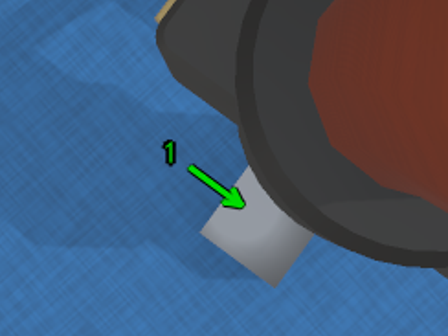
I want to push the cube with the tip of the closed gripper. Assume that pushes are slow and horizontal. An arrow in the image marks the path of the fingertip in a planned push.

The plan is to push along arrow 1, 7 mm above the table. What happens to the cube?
It slides along with almost no turn.
